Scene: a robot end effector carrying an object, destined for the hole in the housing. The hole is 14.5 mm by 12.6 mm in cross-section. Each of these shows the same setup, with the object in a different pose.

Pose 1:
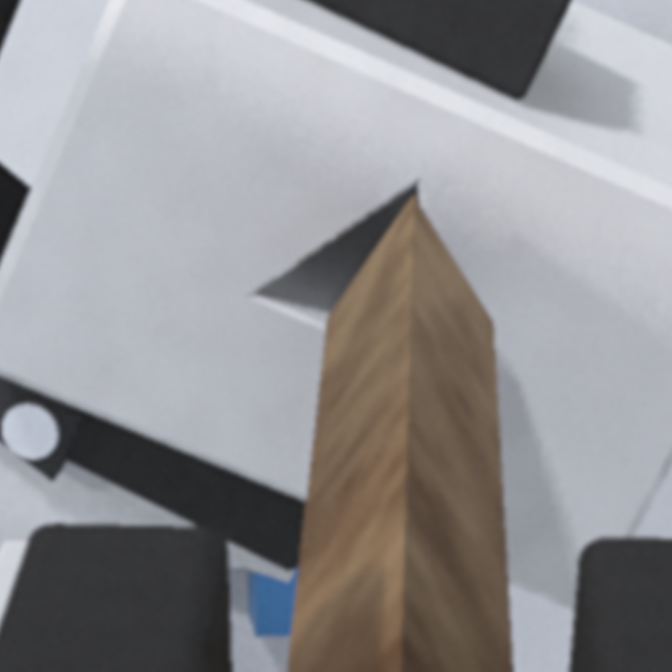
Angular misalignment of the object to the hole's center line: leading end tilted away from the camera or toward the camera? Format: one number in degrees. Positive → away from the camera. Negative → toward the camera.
-11
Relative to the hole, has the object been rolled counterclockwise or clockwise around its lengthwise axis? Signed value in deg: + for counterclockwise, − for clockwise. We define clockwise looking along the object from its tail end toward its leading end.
+23
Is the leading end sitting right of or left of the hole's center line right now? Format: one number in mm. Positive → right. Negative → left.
+3
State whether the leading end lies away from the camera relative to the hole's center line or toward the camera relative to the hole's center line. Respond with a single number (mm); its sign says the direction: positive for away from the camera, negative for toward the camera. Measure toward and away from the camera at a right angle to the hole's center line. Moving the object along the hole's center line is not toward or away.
-2
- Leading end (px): (411, 279)
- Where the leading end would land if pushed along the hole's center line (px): (412, 262)
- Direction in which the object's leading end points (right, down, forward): [0.00, -0.41, 0.91]

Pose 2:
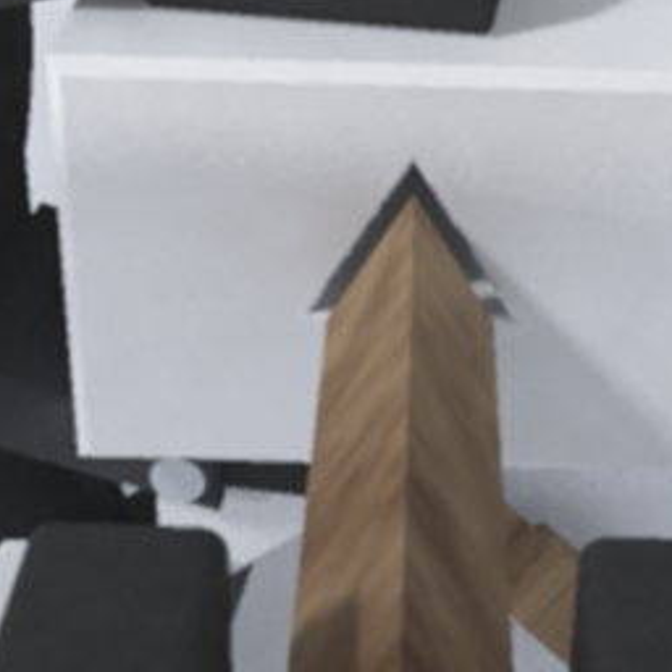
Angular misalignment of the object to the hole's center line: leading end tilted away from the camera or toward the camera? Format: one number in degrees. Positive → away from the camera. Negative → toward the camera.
0
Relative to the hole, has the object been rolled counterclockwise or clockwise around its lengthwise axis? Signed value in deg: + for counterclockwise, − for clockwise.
0
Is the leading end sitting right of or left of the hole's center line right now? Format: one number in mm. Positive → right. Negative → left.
0
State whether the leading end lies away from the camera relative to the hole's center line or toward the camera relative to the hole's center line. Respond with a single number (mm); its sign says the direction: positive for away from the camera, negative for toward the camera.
0
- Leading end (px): (411, 279)
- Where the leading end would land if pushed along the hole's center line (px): (411, 267)
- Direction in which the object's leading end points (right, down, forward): [0.00, -0.41, 0.91]

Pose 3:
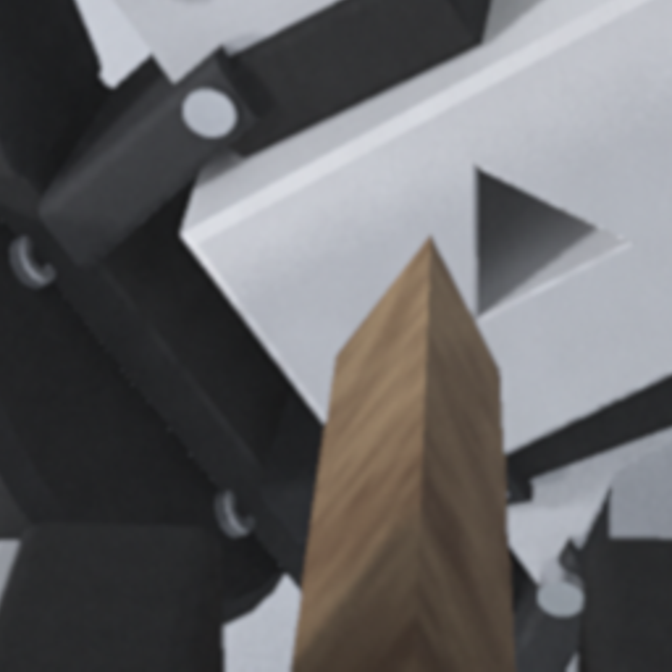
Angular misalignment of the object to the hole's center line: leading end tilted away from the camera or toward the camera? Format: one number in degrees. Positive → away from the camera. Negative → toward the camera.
+4
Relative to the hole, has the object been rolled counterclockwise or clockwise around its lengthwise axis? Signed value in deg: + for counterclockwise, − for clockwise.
-36
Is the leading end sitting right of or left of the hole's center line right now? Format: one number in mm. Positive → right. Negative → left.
-8
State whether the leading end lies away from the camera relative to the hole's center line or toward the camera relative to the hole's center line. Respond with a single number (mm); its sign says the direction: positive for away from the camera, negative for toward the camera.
-6
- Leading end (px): (422, 320)
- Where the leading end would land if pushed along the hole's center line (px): (425, 187)
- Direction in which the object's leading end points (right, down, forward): [0.02, -0.33, 0.95]

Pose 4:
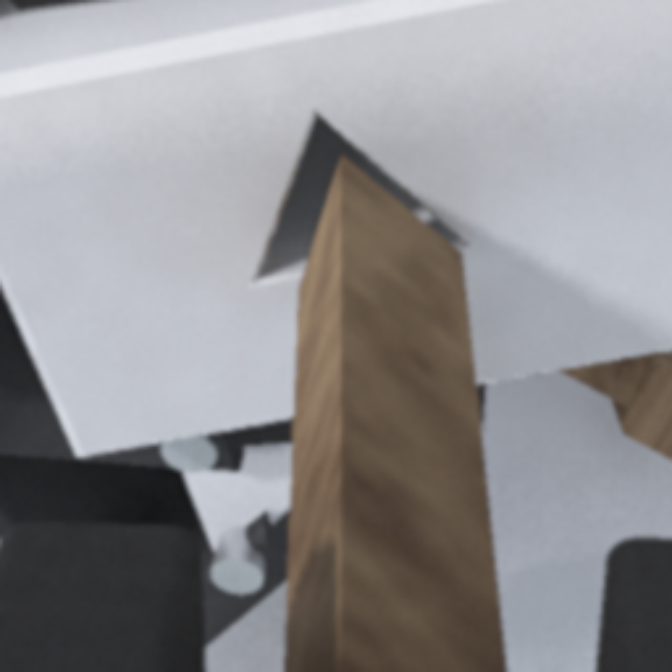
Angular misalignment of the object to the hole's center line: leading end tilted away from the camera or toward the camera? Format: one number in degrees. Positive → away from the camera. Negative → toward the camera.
0
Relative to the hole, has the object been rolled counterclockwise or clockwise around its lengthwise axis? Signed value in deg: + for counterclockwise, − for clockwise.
+2
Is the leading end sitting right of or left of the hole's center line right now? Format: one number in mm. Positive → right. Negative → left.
+1
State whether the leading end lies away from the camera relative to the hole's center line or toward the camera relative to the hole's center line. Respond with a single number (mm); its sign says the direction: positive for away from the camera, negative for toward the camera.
+1
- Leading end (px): (367, 233)
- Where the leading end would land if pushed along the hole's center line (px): (367, 232)
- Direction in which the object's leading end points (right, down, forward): [-0.05, -0.51, 0.86]

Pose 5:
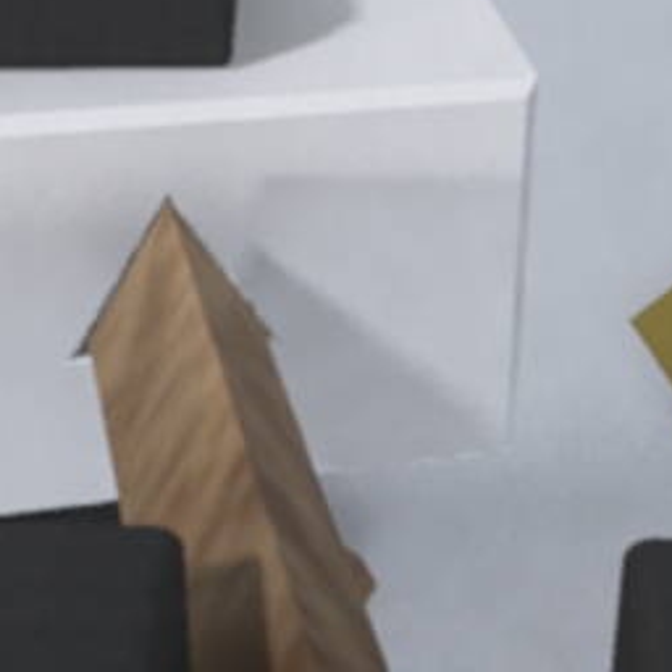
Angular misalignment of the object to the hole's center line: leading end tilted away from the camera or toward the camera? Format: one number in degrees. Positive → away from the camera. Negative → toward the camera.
0
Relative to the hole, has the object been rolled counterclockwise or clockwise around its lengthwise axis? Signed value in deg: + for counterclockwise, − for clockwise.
0
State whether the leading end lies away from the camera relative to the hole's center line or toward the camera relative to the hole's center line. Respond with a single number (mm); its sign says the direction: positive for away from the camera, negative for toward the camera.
-4
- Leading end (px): (172, 285)
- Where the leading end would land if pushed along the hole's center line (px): (168, 257)
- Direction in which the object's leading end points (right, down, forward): [-0.30, -0.40, 0.86]

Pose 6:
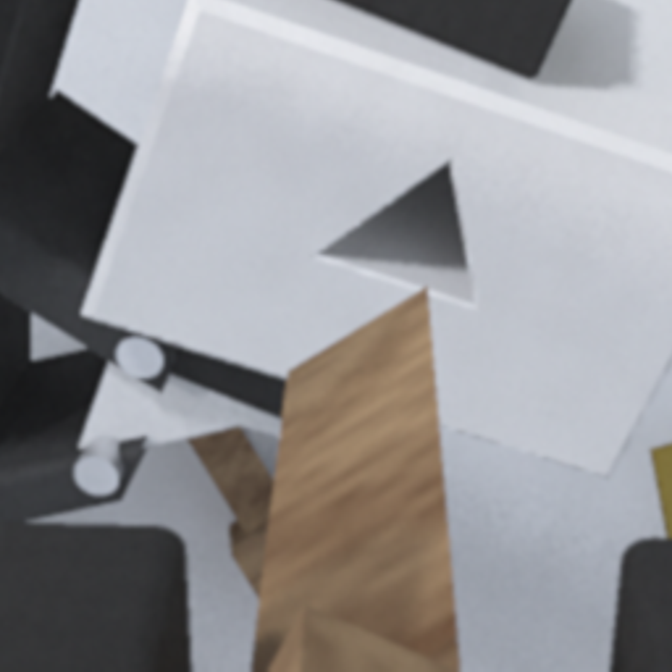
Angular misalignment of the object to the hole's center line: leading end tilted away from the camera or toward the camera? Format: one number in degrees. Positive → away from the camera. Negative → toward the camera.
+11
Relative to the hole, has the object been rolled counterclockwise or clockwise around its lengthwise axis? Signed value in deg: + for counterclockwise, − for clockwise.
-7
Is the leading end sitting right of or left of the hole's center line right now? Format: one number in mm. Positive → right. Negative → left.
-2
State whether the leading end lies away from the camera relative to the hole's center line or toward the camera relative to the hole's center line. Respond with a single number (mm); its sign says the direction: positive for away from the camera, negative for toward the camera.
-4
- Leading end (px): (383, 365)
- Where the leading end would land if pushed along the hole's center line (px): (392, 200)
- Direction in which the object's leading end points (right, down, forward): [-0.04, -0.23, 0.97]

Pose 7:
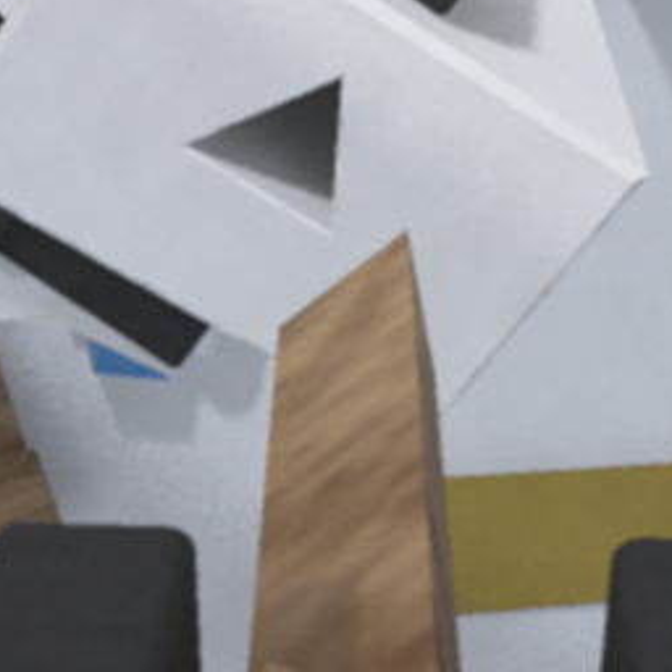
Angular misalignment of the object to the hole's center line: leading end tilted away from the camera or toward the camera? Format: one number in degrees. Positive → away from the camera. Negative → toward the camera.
+2
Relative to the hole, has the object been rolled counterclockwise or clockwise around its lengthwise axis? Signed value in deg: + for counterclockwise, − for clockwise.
+15
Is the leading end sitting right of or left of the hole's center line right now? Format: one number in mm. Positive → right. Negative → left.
+8
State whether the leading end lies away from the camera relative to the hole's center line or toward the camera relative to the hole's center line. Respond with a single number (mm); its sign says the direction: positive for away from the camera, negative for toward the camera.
0
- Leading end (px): (374, 310)
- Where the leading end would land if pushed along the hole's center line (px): (378, 166)
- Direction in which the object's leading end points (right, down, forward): [-0.05, -0.35, 0.94]

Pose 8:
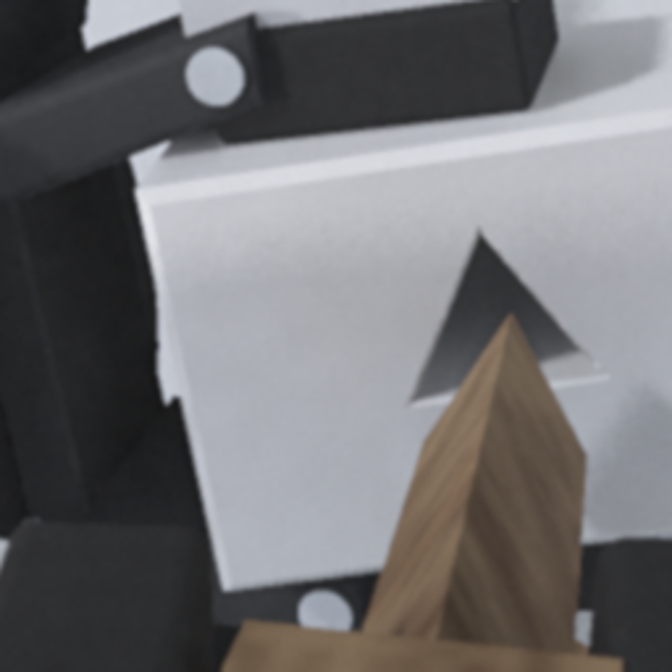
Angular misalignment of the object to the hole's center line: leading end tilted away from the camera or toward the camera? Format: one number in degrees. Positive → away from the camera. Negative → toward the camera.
+4
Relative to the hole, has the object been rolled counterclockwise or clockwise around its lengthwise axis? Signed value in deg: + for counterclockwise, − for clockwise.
-12
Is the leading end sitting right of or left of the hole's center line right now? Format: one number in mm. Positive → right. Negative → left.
+1
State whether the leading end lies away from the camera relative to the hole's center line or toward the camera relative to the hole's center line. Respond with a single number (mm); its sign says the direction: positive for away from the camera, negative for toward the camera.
+2
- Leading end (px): (507, 403)
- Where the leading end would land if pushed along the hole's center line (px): (506, 369)
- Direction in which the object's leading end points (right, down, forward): [0.13, -0.16, 0.98]
